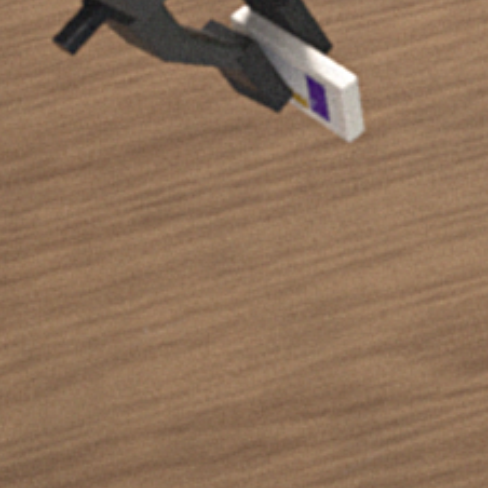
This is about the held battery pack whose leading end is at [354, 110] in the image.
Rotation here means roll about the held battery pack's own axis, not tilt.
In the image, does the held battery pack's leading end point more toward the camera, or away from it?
Toward
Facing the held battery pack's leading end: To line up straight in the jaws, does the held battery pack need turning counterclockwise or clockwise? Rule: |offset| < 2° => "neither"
Counterclockwise
